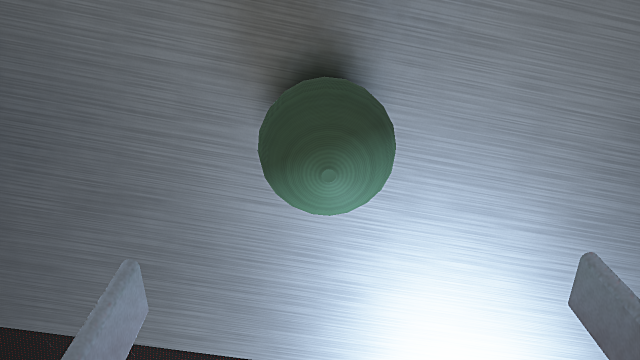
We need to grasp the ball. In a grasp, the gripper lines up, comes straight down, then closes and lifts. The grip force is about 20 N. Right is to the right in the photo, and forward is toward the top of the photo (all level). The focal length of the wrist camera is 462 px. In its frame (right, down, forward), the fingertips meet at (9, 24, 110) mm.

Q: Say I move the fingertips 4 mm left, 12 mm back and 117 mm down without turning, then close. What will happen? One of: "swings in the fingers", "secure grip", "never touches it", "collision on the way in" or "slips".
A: secure grip
